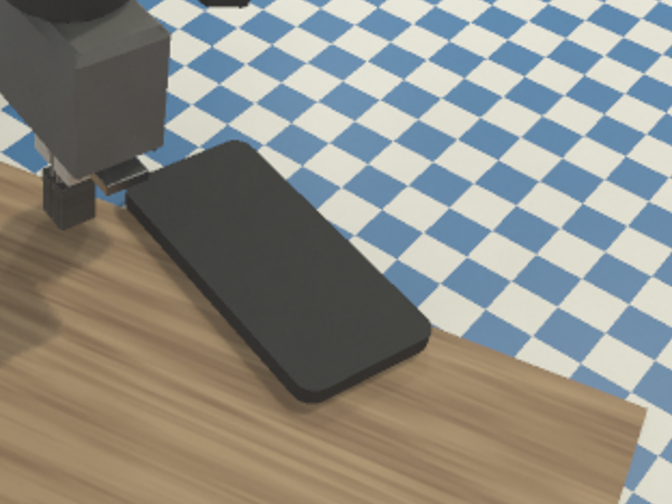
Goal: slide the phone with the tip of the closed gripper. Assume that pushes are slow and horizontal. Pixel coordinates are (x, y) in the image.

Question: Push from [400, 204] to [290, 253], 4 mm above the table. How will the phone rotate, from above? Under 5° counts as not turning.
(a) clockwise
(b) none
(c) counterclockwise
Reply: b
